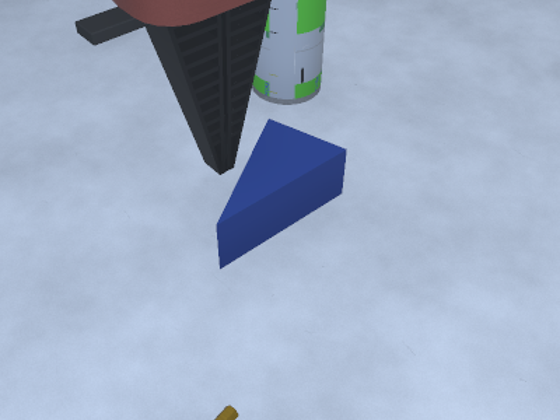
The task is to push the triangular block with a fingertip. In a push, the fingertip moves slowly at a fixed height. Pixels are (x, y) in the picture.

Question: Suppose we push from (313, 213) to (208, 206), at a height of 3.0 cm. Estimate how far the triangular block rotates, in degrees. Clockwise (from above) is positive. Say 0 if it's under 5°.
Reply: 26
